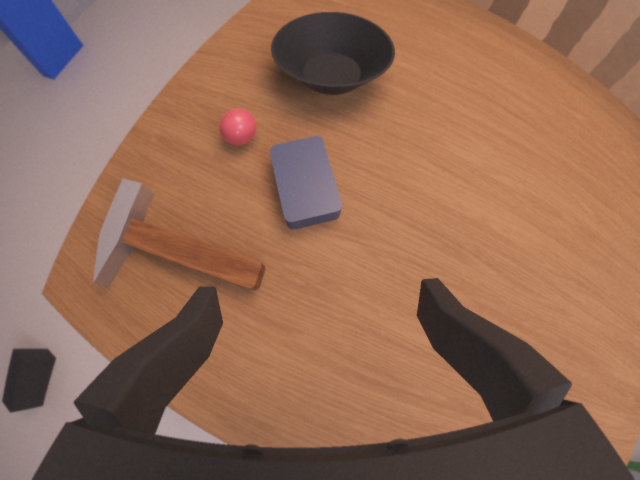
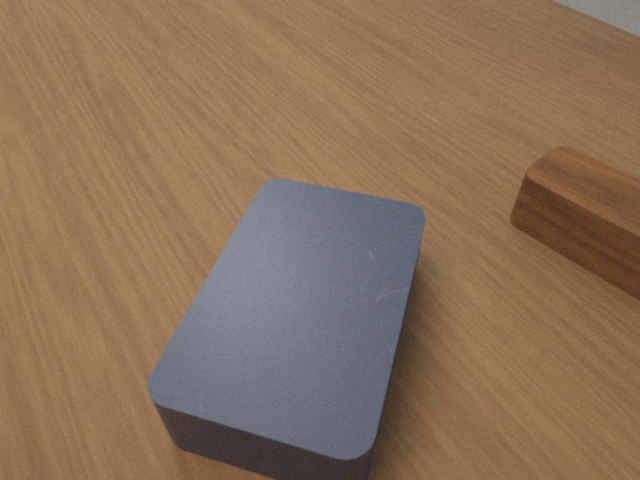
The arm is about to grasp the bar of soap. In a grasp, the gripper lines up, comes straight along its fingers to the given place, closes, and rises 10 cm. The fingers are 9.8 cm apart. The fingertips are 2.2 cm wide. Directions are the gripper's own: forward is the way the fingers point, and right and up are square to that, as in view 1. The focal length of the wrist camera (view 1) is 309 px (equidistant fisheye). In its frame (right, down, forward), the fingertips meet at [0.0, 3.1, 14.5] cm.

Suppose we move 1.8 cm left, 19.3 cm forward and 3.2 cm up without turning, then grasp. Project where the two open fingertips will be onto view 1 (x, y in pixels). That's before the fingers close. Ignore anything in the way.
[250, 178] and [344, 174]

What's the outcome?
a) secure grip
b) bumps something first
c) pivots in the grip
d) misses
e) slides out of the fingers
a

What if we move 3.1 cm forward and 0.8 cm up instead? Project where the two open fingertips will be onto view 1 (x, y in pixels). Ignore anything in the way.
[232, 265] and [403, 259]

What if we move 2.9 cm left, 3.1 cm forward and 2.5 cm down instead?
[197, 313] and [353, 310]

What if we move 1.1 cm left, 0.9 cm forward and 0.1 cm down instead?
[204, 298] and [392, 292]

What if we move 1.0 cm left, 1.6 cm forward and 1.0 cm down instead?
[214, 306] and [391, 301]
